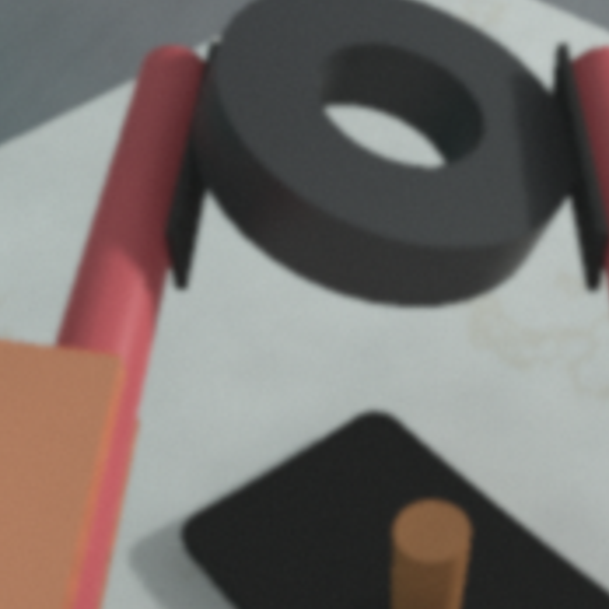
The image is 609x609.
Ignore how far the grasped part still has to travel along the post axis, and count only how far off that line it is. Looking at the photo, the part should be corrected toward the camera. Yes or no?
Yes

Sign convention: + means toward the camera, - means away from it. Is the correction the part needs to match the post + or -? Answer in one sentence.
The correction is +.

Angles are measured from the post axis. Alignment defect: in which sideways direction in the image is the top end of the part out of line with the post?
Right

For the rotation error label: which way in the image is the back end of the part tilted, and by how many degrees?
Right, 19.6°
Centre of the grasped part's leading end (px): (370,164)
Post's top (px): (432,531)
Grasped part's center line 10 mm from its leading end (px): (395,113)
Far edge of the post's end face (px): (432,500)
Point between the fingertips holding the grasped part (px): (388,73)
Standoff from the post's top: 95.1 mm
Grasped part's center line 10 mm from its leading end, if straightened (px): (369,110)
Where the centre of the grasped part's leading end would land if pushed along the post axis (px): (372,499)
